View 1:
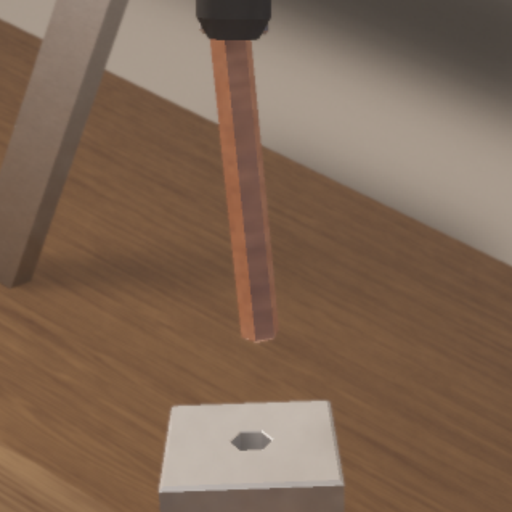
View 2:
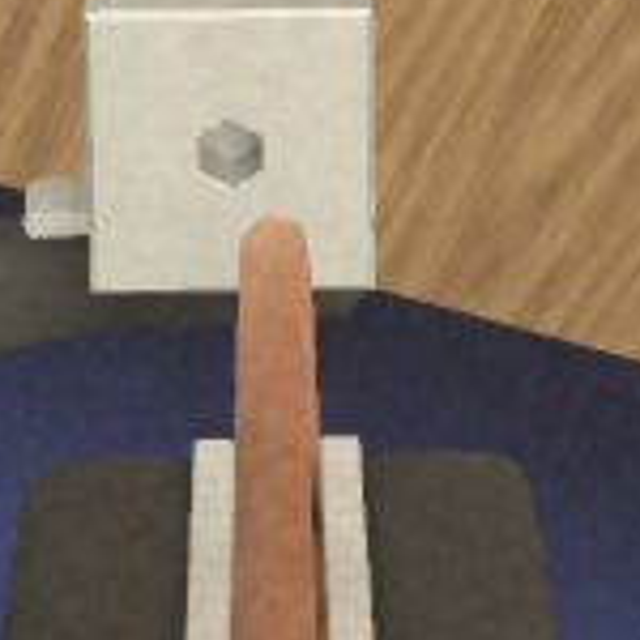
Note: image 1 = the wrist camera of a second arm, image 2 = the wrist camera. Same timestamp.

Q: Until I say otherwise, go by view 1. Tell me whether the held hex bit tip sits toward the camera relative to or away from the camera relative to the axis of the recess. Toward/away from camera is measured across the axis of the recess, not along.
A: Away
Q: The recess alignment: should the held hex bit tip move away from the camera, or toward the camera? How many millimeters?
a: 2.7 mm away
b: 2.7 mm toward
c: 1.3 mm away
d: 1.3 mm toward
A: b
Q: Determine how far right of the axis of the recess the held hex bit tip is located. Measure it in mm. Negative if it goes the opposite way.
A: 1.4
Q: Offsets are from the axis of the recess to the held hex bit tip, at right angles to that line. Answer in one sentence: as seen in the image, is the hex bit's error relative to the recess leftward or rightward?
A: Its error is rightward.
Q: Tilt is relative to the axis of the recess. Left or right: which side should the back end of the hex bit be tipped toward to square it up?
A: Right
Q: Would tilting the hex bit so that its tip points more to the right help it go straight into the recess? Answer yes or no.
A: no
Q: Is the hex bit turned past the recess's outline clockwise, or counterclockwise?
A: counterclockwise
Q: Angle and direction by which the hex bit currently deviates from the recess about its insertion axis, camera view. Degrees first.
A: 15.1° counterclockwise
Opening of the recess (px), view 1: (251,440)
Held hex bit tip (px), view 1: (260,335)
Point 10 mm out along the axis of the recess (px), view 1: (247,352)
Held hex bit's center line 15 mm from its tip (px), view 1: (246,197)
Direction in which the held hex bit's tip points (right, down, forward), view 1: [0.09, 0.95, 0.28]
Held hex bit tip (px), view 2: (275,246)
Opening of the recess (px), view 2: (230,154)
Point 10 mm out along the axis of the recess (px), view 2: (227,219)
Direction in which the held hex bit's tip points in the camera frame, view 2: [-0.03, -0.12, 0.99]
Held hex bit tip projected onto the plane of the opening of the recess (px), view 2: (275,175)
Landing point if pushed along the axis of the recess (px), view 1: (263,427)
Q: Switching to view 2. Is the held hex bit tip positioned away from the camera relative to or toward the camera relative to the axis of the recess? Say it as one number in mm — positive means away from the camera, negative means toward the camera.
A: 1.2
